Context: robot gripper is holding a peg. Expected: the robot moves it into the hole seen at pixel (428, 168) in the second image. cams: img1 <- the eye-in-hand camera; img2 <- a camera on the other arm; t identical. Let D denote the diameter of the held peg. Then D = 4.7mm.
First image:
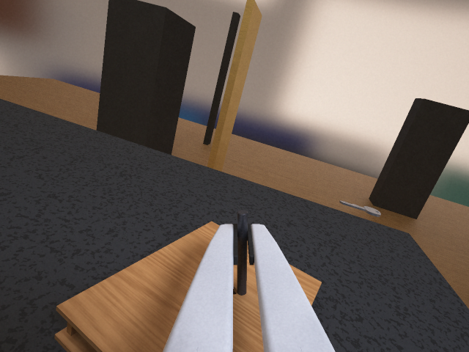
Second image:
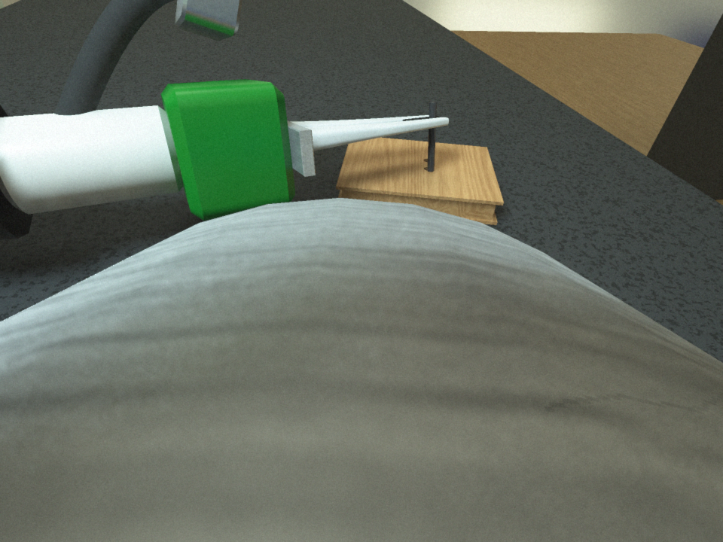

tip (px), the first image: (241, 292)
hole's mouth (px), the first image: (231, 290)
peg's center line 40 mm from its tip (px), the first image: (242, 219)
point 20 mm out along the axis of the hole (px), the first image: (242, 257)
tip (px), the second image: (430, 171)
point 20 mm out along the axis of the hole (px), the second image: (432, 140)
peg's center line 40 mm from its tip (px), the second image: (432, 108)
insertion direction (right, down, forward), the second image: [-0.05, 0.75, 0.65]
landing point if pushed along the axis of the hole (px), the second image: (430, 172)
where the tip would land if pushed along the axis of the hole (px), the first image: (241, 293)

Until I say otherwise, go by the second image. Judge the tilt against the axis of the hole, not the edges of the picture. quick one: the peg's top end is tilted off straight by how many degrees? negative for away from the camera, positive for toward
-13°

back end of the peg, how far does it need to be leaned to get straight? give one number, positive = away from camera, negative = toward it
-13°

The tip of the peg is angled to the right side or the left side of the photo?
It is angled to the right side.

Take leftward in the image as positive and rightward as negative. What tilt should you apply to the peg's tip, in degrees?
8°

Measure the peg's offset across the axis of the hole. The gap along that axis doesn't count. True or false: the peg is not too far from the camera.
True

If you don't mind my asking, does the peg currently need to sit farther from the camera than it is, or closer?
farther
